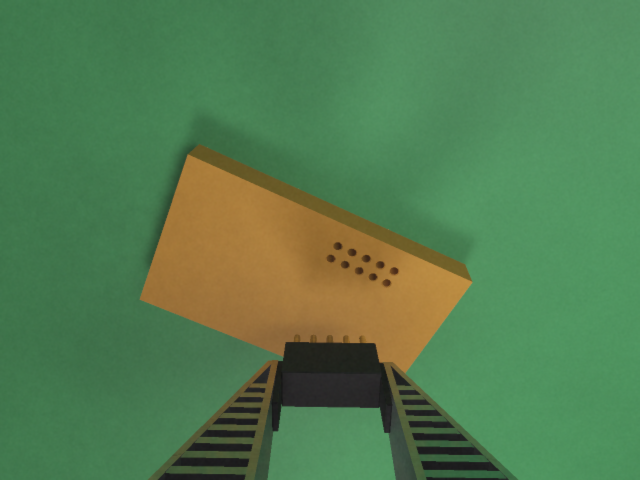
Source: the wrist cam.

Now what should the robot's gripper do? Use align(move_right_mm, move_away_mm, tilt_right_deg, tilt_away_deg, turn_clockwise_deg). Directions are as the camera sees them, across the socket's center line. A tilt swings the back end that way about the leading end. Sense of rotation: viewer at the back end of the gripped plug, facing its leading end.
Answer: align(9.7, -20.0, -4, 9, 24)
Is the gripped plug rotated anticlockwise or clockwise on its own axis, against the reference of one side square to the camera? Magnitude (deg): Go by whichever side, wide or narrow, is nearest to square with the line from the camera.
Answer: clockwise, 2.6 degrees
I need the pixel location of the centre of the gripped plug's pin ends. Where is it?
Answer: [329, 344]
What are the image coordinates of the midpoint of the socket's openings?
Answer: [362, 265]
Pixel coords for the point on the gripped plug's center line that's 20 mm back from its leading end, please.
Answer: [330, 383]
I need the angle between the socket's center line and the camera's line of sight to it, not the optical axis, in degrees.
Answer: 30.1 degrees
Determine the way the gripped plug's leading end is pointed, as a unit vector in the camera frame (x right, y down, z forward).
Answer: [0.00, -0.31, 0.95]
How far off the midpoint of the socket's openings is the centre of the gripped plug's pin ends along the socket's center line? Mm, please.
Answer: 15.8 mm
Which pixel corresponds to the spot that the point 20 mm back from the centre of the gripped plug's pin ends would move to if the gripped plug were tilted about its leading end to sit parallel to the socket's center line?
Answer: [326, 392]
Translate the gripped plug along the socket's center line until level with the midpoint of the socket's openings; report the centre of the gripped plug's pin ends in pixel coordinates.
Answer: [331, 314]
